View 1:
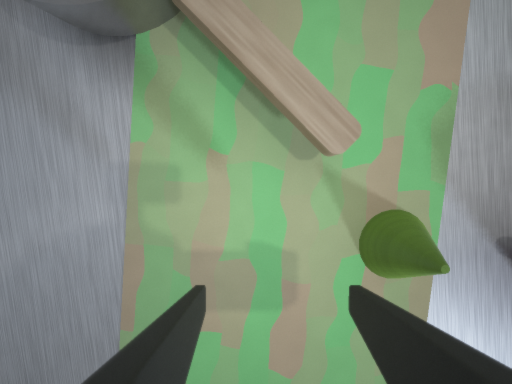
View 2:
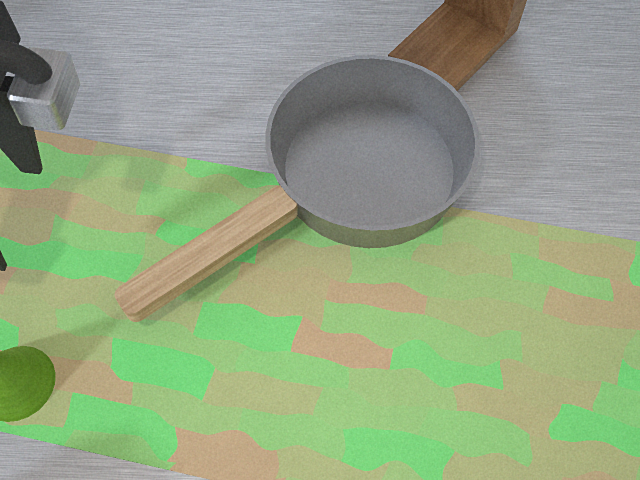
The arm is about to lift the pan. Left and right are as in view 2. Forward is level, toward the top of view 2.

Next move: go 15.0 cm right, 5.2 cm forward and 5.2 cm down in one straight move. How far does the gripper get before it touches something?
About 12.2 cm
